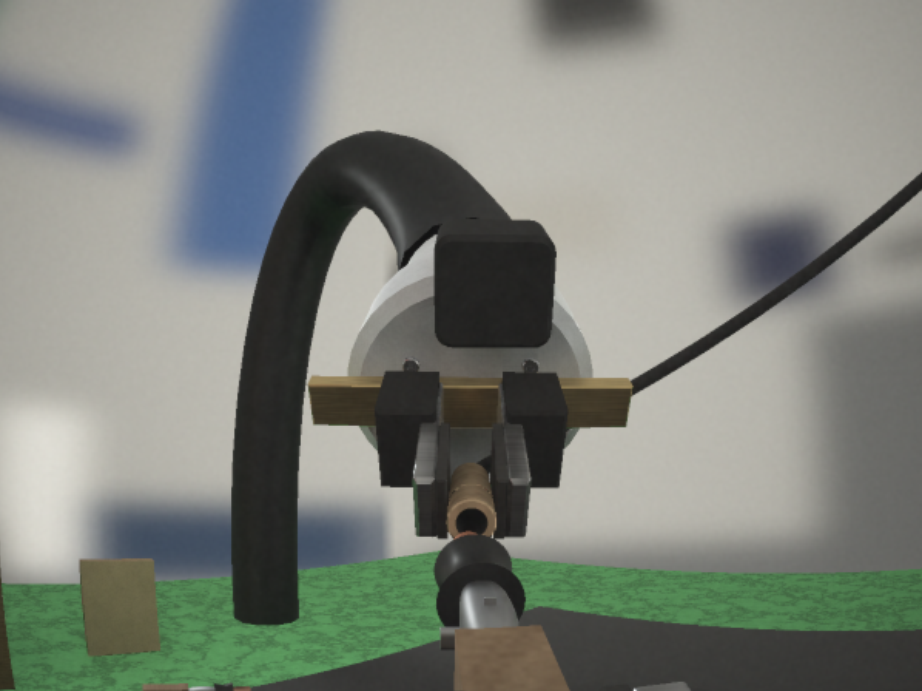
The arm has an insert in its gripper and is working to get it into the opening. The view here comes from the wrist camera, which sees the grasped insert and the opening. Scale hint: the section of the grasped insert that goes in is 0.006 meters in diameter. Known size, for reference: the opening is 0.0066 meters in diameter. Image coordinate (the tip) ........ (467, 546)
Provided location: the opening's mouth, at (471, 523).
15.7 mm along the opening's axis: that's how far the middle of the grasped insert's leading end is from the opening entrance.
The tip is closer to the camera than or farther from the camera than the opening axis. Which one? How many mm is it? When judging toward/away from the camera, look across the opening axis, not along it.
1 mm closer

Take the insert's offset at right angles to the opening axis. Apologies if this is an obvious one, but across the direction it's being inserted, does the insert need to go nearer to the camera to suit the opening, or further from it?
further

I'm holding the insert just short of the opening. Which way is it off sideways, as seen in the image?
Left.

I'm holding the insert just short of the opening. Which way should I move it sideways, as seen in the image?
Right.

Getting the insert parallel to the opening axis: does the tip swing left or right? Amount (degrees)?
4° right

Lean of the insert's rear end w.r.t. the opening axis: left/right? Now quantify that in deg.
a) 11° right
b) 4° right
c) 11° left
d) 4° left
b
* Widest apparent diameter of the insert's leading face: 34 px
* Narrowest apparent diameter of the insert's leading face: 31 px
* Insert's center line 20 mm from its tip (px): (479, 594)
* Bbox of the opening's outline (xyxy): [455, 508, 487, 538]
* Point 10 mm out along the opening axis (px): (472, 539)
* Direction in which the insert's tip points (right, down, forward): [-0.06, -0.03, 1.00]
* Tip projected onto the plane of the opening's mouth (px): (467, 519)
